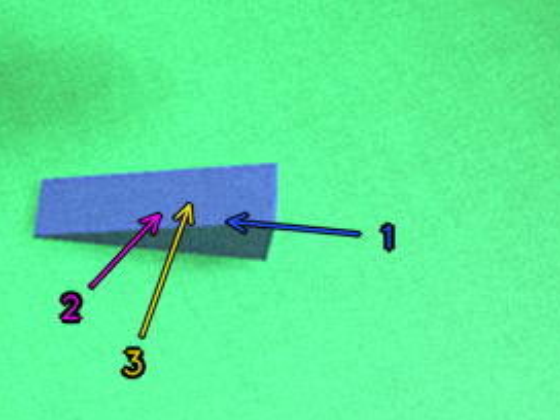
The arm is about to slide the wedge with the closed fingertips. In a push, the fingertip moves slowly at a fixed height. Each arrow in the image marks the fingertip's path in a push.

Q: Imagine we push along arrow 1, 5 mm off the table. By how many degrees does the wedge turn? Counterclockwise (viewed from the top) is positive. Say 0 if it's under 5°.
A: 0
